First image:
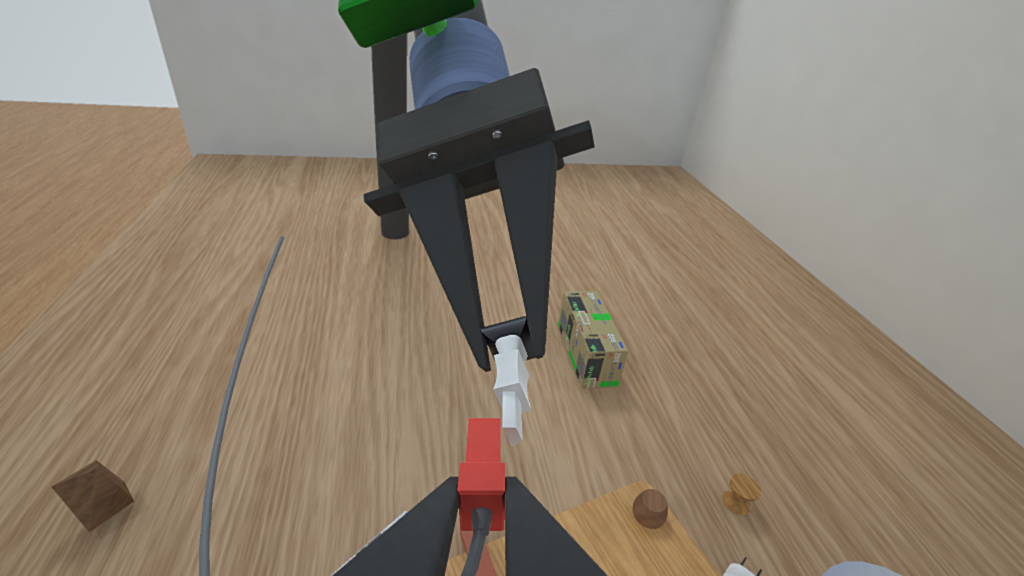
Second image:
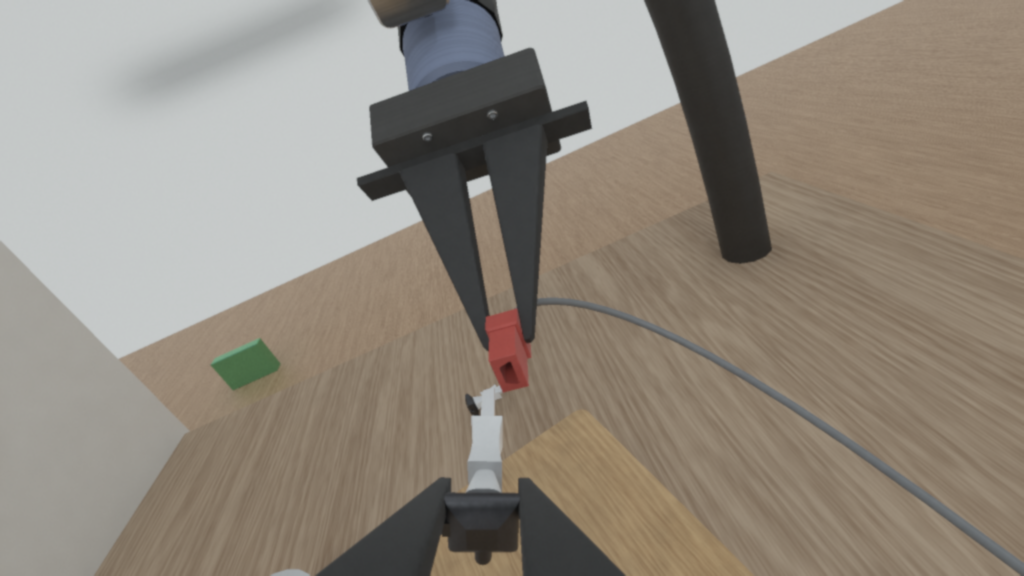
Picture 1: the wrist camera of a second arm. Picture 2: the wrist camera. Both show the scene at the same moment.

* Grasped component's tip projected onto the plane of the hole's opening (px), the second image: (489, 390)

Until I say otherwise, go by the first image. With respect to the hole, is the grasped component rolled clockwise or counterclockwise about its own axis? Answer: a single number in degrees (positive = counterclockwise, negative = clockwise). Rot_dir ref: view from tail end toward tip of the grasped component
-19

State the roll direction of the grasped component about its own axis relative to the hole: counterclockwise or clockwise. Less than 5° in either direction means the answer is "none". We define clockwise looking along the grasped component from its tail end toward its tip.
Clockwise
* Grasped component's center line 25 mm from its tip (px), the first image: (512, 386)
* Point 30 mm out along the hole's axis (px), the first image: (487, 375)
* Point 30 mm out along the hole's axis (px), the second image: (509, 431)
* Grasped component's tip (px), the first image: (513, 435)
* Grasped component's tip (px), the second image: (488, 398)

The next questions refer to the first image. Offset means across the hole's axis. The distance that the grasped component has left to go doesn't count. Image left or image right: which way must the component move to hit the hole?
Image left

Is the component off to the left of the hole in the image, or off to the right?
It's off to the right.
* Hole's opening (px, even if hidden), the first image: (485, 434)
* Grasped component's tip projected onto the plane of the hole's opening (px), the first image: (513, 444)
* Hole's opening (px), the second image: (508, 374)

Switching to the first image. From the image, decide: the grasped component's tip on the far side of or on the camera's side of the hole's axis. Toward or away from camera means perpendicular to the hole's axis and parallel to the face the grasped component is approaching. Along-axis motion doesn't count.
Far side
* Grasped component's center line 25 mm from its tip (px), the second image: (486, 448)

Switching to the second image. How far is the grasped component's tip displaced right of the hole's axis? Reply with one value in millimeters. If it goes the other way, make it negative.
-7.6
